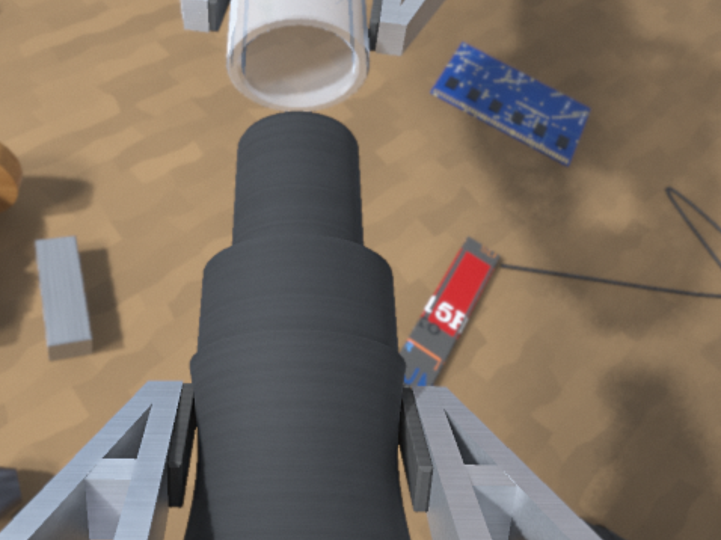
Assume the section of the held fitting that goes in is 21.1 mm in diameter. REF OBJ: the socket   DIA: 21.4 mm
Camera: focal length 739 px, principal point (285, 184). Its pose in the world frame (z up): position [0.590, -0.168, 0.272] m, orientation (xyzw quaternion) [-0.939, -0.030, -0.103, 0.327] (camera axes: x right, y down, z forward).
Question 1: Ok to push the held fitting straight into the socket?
Yes. It's lined up and straight, so push it straight in.
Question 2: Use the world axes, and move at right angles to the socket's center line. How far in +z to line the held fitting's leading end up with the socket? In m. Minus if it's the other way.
0.0000
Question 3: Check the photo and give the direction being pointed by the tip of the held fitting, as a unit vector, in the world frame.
[0.00, 0.99, 0.10]
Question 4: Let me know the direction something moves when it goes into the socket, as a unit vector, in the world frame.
[0.00, 0.99, 0.10]
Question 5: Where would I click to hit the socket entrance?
(298, 69)
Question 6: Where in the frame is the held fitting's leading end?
(297, 146)
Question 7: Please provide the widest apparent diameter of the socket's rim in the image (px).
114 px
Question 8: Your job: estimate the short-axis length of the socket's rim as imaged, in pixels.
76 px
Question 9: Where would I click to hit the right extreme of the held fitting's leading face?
(355, 146)
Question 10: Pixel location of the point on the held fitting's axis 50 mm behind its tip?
(297, 442)
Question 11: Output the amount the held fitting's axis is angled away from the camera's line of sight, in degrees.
54°
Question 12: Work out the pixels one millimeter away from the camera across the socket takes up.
3.6
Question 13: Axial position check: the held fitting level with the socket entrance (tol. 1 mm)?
No
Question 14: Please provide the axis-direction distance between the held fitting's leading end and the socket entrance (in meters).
0.0179 m
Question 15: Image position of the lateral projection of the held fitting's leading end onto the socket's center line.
(297, 146)
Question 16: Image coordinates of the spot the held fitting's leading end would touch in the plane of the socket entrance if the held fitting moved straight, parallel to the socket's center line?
(298, 69)
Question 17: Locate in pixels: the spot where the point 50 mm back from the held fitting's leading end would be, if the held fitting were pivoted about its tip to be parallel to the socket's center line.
(297, 442)
